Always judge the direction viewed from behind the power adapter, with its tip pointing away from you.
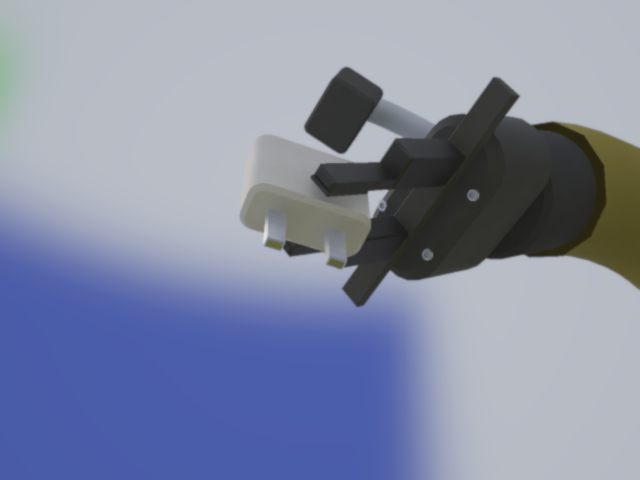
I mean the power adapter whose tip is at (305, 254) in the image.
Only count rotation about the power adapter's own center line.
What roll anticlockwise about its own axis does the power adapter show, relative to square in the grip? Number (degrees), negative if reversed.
-7

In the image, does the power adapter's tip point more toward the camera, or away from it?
toward
